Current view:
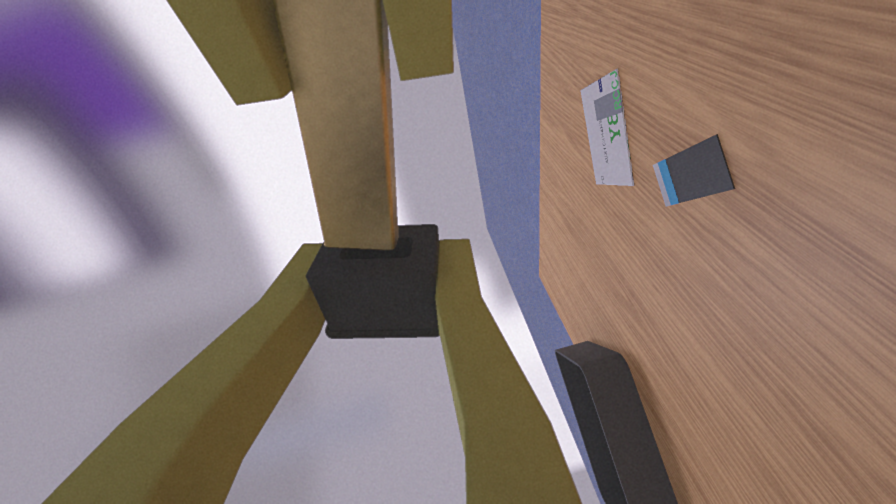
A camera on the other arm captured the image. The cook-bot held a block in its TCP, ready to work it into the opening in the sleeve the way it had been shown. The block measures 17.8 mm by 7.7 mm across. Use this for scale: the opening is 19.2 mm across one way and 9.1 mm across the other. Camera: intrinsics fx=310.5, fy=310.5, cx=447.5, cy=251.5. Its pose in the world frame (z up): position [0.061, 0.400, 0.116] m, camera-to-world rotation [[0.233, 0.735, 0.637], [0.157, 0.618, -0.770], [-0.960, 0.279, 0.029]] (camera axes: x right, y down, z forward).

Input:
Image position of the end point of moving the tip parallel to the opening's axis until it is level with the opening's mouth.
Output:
[366, 253]

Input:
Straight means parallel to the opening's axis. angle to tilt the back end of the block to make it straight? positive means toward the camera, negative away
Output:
+3°

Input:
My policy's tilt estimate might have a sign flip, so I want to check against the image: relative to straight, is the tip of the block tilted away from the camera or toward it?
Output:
The tip is tilted toward the camera.

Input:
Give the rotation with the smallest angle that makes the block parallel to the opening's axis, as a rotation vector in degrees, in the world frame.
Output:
[1, 6, -4]

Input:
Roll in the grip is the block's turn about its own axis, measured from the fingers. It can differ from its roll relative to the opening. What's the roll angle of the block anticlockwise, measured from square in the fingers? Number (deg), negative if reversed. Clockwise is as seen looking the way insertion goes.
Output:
+1

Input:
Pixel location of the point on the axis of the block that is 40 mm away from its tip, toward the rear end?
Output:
[339, 60]

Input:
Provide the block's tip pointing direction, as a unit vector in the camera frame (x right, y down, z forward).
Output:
[-0.05, 0.83, 0.56]

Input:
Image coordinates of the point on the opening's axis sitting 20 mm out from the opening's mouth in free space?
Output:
[360, 180]

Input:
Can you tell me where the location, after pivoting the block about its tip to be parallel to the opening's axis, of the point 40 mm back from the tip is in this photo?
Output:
[313, 63]

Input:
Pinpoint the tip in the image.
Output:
[362, 241]

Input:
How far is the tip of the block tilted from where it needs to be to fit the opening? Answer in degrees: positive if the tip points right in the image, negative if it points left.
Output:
-7°

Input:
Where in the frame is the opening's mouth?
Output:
[377, 247]

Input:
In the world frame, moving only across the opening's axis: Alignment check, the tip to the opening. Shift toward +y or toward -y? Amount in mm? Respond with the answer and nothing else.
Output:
-y, 1.7 mm

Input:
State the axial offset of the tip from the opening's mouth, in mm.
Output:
3.8 mm

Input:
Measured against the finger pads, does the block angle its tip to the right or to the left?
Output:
left

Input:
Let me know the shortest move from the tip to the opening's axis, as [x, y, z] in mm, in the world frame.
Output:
[0.6, -1.7, -2.8]
